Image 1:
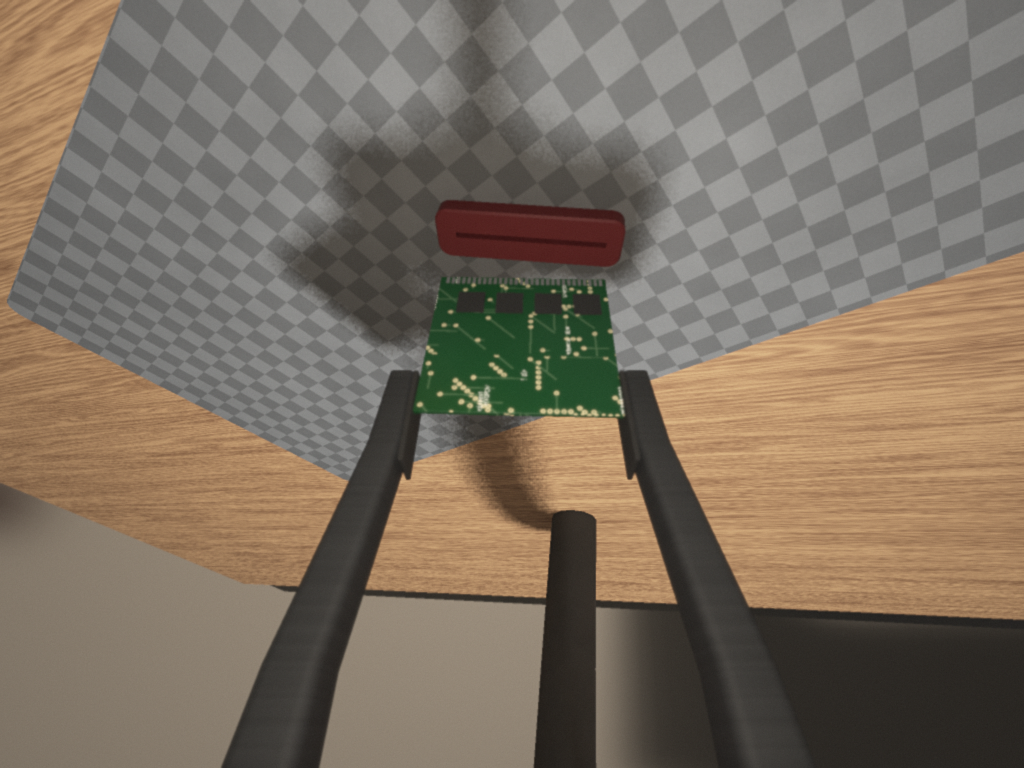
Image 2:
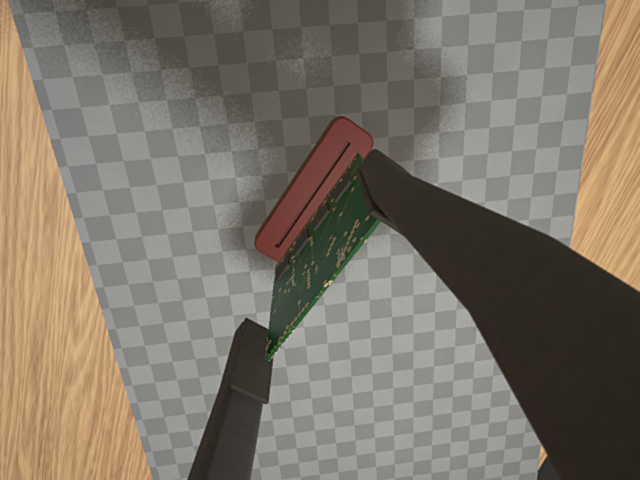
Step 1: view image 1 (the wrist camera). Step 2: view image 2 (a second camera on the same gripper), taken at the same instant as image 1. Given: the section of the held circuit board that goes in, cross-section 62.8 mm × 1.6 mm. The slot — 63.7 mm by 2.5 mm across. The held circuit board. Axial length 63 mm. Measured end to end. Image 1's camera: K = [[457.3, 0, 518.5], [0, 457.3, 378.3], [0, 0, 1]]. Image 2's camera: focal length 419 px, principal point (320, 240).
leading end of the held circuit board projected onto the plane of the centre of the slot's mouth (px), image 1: (530, 239)
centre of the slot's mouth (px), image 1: (530, 240)
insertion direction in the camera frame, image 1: [0.12, -0.77, 0.62]
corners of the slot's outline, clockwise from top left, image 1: (456, 232), (605, 242), (605, 247), (457, 237)
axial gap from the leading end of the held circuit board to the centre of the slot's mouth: 26.5 mm
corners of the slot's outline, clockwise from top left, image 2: (346, 141), (350, 144), (278, 248), (274, 245)
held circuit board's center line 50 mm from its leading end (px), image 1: (519, 379)
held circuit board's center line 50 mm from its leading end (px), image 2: (321, 268)

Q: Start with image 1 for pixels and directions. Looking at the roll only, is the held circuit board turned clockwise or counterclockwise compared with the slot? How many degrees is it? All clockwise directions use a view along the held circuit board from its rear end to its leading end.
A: 0°
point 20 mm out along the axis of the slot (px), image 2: (314, 208)
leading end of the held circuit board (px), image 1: (523, 279)
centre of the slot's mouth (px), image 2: (311, 196)
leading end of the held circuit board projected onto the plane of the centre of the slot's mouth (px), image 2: (311, 197)

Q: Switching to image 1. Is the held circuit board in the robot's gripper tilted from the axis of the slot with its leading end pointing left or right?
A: left

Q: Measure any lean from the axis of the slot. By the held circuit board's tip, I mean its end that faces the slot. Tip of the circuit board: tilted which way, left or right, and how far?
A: 5° to the left
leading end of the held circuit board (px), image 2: (316, 212)
